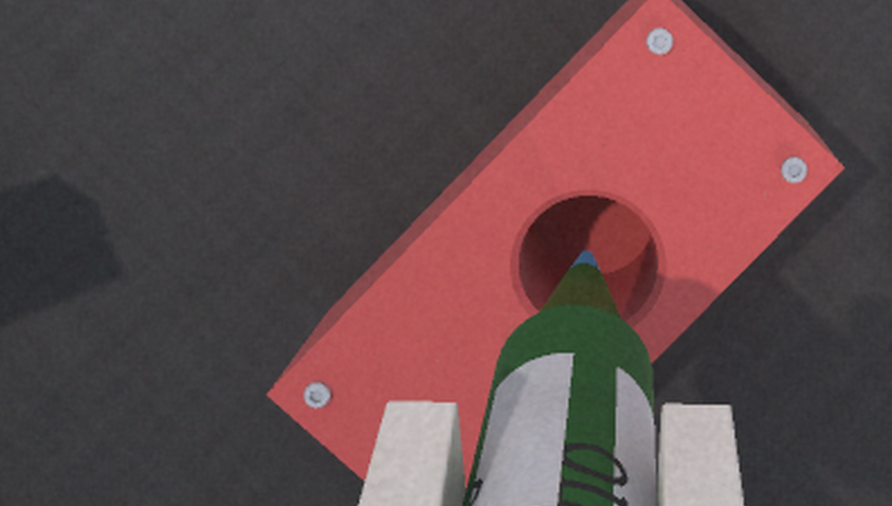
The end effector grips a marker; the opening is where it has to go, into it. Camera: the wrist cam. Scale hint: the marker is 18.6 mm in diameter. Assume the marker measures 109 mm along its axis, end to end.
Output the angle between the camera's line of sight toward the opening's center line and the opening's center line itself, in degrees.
17.3°
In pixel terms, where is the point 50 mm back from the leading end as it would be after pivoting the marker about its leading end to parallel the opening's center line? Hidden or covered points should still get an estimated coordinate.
(569, 392)
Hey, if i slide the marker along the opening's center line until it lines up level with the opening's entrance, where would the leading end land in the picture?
(587, 252)
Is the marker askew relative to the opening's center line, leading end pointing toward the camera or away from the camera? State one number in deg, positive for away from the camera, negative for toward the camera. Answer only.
-5.2
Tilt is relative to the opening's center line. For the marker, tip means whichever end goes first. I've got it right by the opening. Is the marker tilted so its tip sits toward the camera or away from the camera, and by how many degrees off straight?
Tip toward the camera, 5.2°
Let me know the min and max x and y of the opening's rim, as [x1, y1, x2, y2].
[518, 197, 657, 333]
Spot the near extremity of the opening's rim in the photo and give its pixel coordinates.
(596, 197)
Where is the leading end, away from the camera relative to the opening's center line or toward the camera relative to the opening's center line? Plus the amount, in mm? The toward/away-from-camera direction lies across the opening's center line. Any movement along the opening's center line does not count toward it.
toward, 2.1 mm
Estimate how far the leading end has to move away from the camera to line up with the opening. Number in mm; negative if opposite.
2.1
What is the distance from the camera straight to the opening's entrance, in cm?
18.5 cm
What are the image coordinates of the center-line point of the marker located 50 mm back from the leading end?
(568, 432)
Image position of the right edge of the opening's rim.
(657, 273)
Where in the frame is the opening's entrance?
(588, 266)
